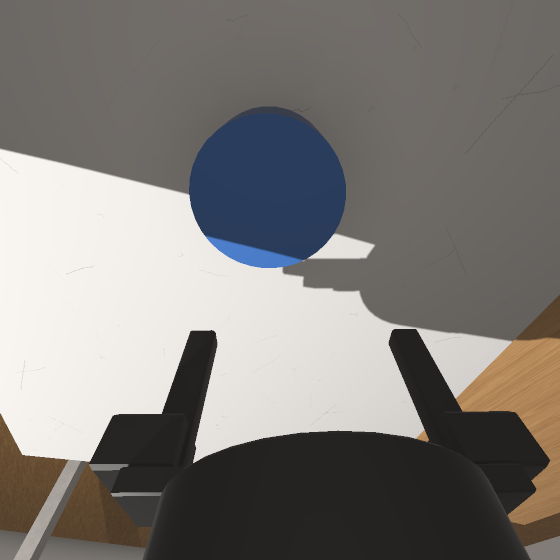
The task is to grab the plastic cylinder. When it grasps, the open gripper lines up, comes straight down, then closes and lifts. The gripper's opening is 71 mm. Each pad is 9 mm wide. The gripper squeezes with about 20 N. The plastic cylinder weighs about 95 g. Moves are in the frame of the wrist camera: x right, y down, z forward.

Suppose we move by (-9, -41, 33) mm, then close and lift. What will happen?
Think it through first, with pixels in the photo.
Open fingertips: (213, 246) and (347, 245)
Their height above the table: 13 mm
Way in: clear.
The fingers overlap it by 21 mm from their tips.
They meet a corner or a slope.
That's too steep for friction to hold.
Answer: It slips out as the fingers close.
